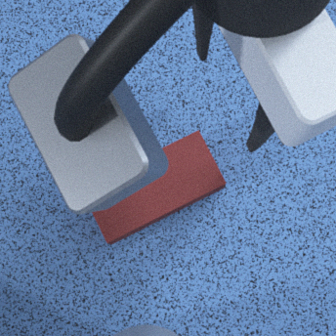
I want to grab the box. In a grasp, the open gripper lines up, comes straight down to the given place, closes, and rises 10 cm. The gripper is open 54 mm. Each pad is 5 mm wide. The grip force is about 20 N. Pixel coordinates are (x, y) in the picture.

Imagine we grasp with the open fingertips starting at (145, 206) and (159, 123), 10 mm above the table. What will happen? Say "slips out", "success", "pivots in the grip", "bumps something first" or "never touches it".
bumps something first
